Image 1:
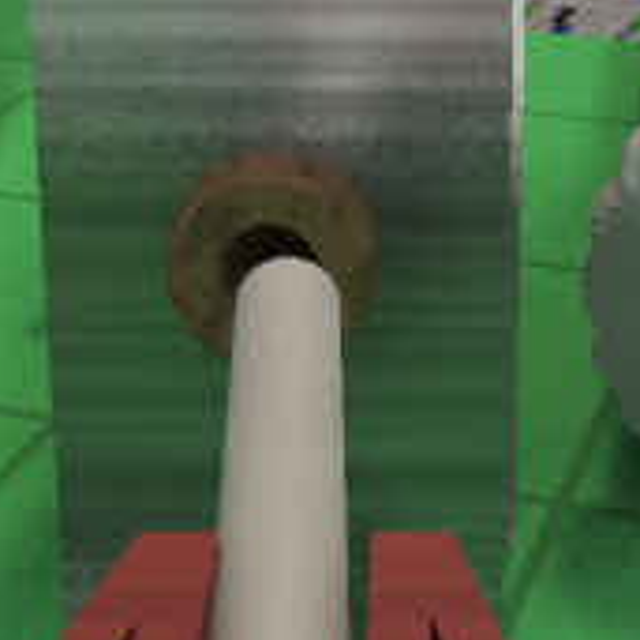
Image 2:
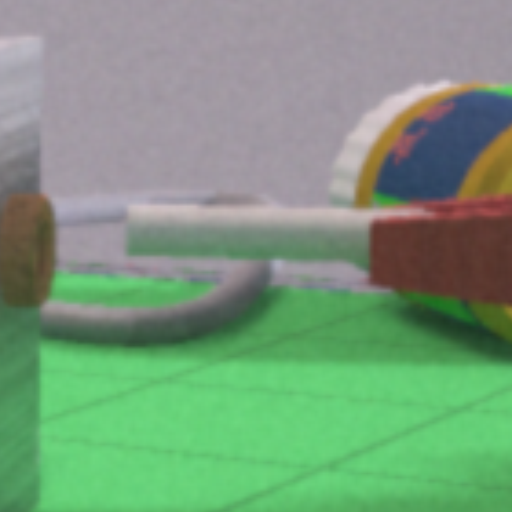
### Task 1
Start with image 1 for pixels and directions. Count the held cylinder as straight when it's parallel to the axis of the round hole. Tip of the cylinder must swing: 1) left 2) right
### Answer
2
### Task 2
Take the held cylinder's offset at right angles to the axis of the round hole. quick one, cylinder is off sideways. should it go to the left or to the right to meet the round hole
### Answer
to the left
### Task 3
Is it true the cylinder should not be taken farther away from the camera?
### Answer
No
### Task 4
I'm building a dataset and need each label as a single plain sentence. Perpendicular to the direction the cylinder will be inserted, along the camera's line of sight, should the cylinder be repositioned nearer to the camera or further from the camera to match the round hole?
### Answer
It should be repositioned further from the camera.
